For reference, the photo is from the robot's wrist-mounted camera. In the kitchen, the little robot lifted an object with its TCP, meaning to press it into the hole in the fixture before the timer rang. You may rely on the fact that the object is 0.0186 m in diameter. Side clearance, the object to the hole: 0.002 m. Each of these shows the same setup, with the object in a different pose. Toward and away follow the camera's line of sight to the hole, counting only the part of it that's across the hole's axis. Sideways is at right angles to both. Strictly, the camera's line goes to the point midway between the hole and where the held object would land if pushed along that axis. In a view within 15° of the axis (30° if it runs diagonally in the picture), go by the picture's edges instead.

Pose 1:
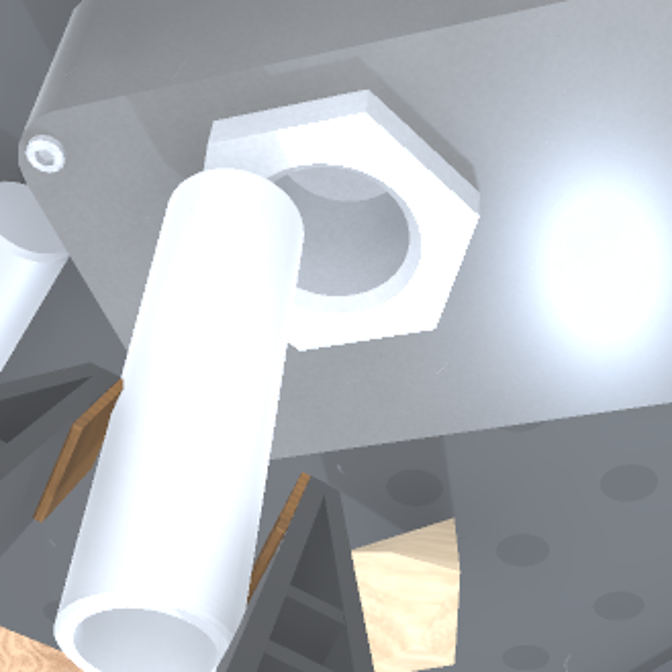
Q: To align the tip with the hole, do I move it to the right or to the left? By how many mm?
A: 13.0 mm right

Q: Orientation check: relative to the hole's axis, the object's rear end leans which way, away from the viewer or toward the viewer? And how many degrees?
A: 0.0 degrees

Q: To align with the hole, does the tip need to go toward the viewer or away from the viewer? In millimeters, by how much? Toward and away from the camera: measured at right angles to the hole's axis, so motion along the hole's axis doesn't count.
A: 2.8 mm away
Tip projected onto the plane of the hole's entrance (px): (239, 207)

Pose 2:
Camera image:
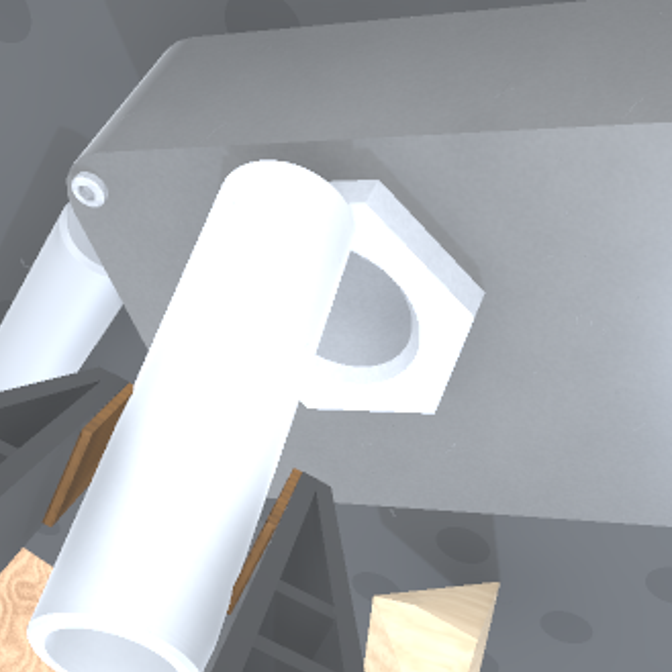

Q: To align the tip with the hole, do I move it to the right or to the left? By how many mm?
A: 12.2 mm right

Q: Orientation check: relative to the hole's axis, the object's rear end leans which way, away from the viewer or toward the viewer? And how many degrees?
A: 1.4 degrees away

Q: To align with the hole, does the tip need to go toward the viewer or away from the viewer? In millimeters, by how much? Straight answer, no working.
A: 13.0 mm away
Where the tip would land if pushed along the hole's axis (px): (290, 211)

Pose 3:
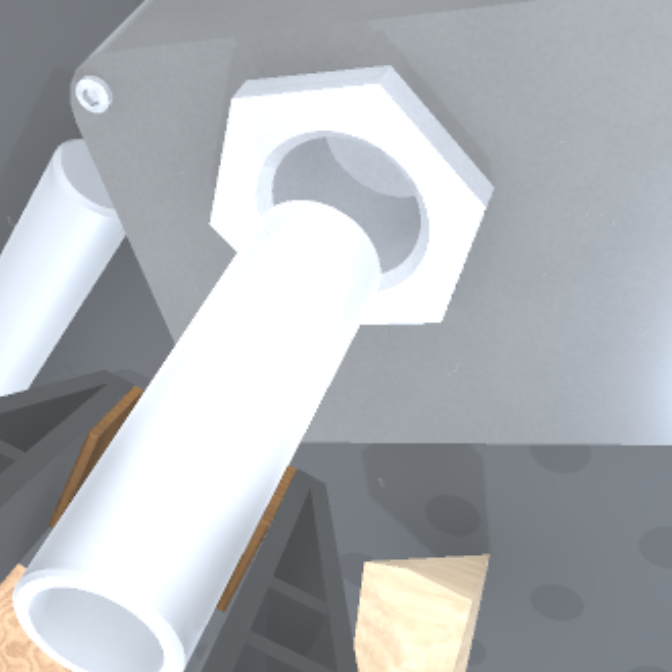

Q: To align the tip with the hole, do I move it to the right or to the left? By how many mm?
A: 0.0 mm

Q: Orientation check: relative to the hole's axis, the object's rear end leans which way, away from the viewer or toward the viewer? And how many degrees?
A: 0.0 degrees

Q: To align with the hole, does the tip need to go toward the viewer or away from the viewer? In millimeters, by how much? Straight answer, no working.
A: 0.0 mm
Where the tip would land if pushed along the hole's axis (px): (341, 216)

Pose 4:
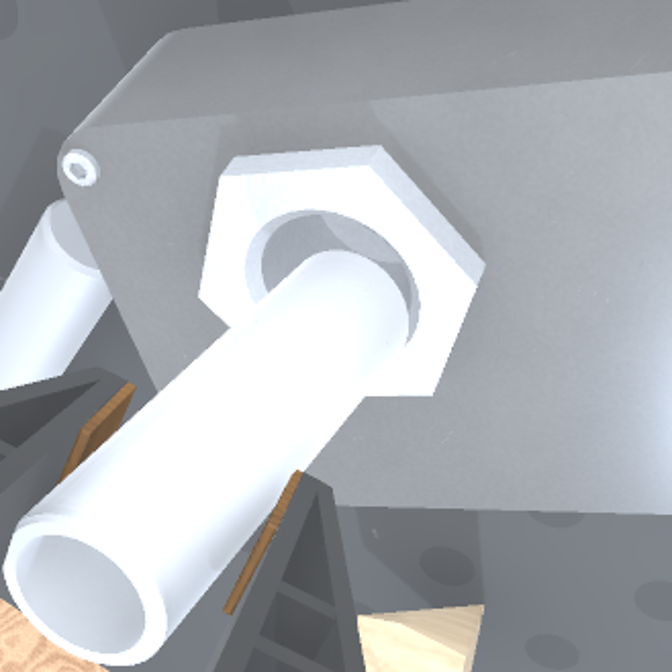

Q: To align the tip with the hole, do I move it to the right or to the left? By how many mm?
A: 3.3 mm left

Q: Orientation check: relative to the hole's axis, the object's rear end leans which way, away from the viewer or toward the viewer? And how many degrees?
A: 7.5 degrees toward

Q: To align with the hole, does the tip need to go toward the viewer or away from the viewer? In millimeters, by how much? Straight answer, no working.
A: 0.2 mm toward
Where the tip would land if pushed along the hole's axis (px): (351, 304)

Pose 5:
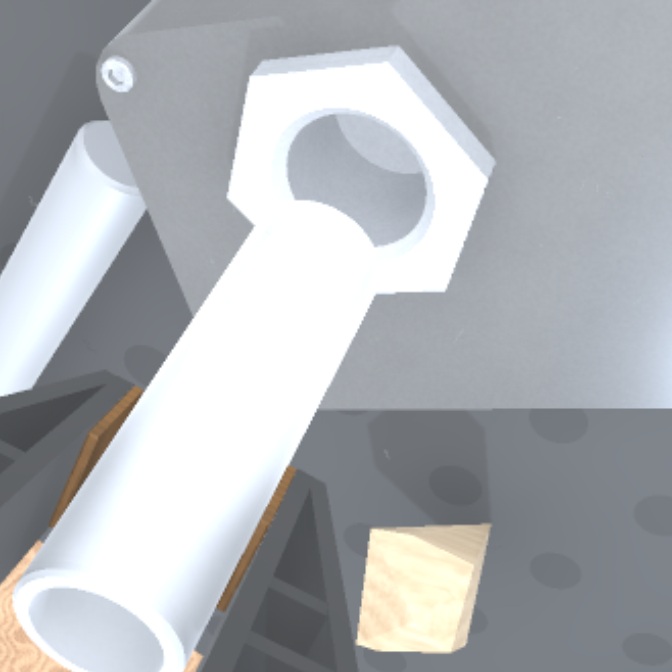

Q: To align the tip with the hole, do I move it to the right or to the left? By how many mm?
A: 0.7 mm left

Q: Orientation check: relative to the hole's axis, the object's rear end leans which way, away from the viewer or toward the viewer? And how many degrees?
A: 0.0 degrees

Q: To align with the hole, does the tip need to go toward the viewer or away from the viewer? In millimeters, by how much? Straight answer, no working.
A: 4.0 mm away
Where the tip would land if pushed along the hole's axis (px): (367, 172)

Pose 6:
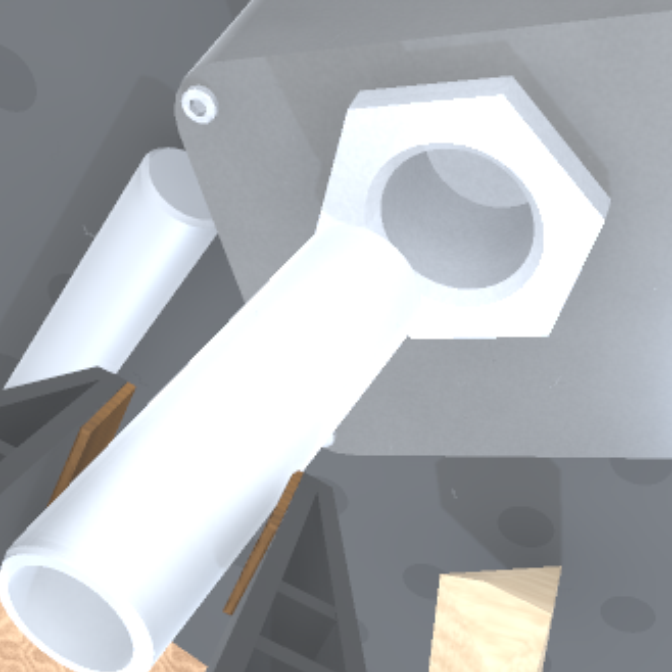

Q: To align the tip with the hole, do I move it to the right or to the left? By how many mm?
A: 8.0 mm right

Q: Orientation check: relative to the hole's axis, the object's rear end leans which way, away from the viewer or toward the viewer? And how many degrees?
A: 0.3 degrees toward

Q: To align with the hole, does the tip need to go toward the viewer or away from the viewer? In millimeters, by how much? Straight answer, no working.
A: 7.1 mm toward
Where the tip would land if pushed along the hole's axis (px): (384, 238)

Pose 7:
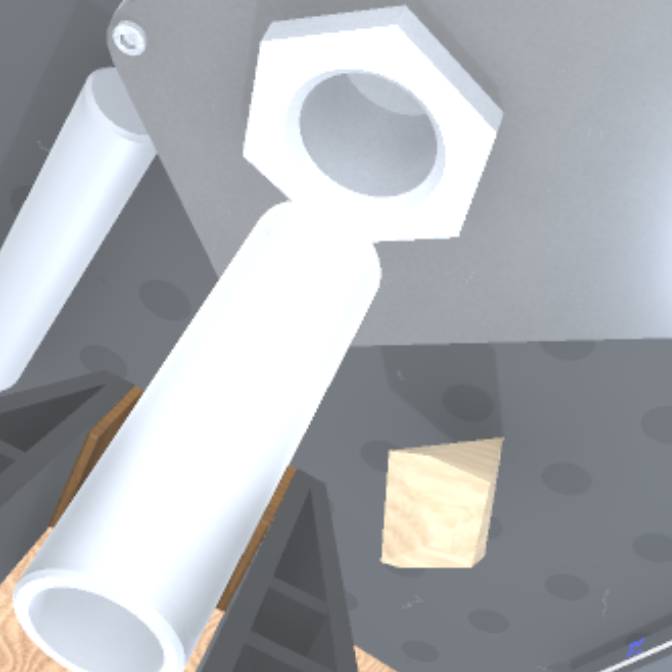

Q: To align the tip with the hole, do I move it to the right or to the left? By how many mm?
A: 0.2 mm left

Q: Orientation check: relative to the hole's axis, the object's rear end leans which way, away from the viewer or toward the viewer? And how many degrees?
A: 5.3 degrees toward

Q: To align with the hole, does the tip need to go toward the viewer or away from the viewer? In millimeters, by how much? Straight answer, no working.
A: 6.0 mm away
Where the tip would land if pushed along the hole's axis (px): (378, 116)

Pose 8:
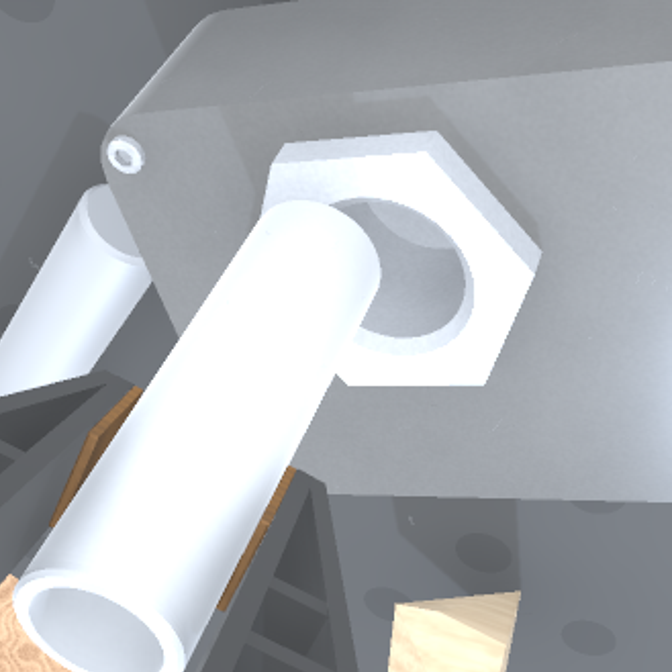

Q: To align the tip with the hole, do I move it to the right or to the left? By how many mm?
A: 9.5 mm right

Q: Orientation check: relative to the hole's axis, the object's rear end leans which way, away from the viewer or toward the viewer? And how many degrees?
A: 1.0 degrees toward
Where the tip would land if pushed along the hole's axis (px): (320, 252)
